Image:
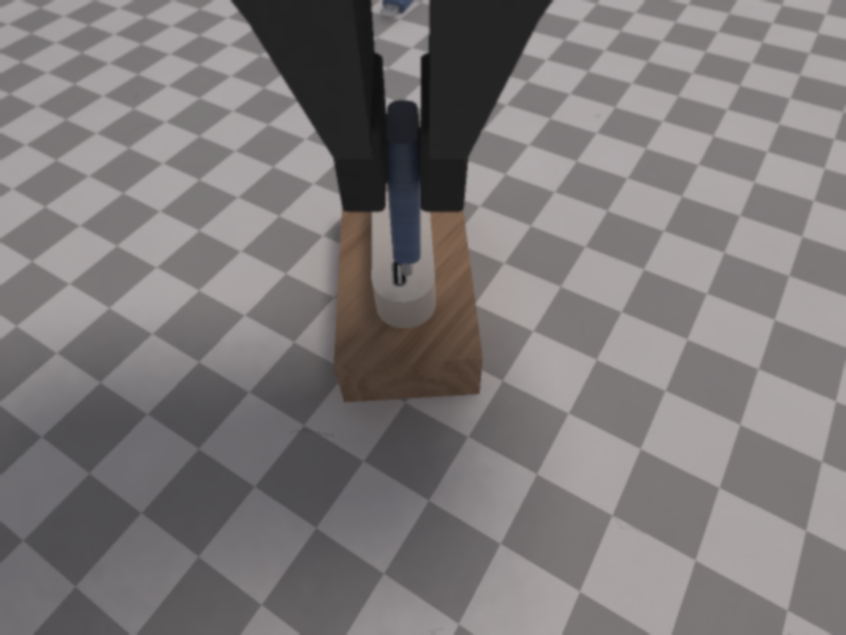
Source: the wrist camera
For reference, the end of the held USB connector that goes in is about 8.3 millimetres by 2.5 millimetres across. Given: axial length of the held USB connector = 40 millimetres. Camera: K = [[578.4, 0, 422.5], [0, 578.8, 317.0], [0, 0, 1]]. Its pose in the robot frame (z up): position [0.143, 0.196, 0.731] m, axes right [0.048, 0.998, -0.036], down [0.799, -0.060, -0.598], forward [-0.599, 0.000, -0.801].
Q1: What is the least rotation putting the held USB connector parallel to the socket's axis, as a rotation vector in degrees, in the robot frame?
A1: [2, -7, 0]
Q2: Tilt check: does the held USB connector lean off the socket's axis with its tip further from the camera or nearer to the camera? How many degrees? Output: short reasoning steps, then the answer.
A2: If it were straight, the held USB connector would be seen about 42° from end-on
It's seen about 36° from end-on
Its tail end leans 42 - 36 = 6° nearer to the camera, so its tip points further from the camera
So: further, 6 degrees
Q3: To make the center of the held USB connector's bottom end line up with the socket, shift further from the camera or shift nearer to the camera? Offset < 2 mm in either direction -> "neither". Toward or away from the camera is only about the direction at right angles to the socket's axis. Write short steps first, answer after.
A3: Tip at x=407, y=261, socket at x=399, y=272
Gap along the axis ≈ 13.9 mm
Pushed straight in, it lands at x=410, y=299
Its miss has a component of 28.2 px nearer to the camera
Scale that way ≈ 3.05 px/mm
Offset = 28.2 / 3.05 = 9.2 mm
So: further
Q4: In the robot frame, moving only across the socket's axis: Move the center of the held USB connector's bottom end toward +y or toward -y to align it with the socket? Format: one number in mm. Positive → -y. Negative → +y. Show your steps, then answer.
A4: Move to the right ≈ -2.3 mm, along [-0.04, 1.00, 0.00]
Move further from the camera ≈ 9.2 mm, along [-1.00, -0.04, 0.00]
y: -2.3 × 1.0 + 9.2 × -0.04 = -2.7 mm
So: +2.7
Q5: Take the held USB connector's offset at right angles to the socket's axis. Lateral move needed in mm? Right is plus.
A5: -2.3 mm
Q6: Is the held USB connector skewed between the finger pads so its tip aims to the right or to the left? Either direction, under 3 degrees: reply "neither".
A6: neither
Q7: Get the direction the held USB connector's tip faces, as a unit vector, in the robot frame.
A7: [-0.12, -0.03, -0.99]
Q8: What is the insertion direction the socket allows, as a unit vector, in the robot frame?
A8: [0.00, 0.00, -1.00]
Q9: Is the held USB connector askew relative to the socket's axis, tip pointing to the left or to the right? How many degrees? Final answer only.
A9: left, 1 degree
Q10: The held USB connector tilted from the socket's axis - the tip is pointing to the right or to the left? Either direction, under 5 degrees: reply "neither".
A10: neither
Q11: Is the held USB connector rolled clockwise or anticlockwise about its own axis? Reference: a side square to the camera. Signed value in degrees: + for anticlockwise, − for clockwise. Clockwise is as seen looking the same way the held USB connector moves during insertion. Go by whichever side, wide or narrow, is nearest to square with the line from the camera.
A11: -3
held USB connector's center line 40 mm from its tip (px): x=402, y=122
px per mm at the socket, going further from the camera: 2.9
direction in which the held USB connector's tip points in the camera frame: [0.00, 0.50, 0.87]
